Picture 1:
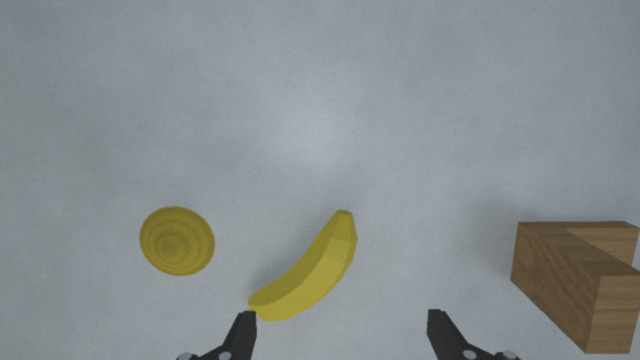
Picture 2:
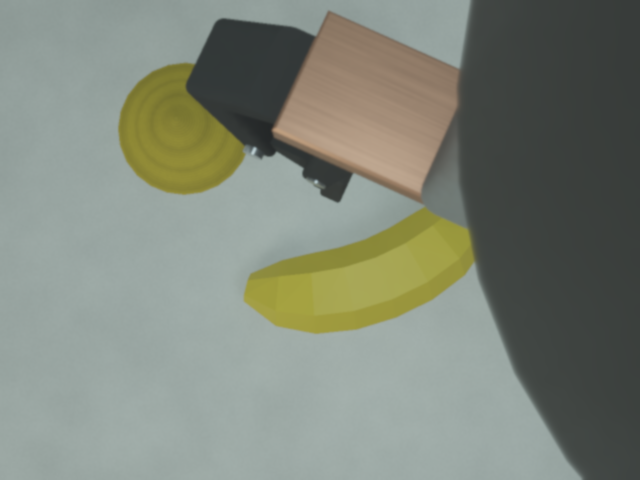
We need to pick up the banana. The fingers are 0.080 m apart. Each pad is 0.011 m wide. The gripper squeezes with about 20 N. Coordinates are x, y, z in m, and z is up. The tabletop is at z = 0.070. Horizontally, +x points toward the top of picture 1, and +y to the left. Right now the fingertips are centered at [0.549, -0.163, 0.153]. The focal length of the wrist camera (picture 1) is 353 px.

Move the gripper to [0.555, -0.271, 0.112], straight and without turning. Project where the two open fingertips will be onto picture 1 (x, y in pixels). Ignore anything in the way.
[454, 268] and [592, 267]

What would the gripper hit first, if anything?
The stepped wooden block
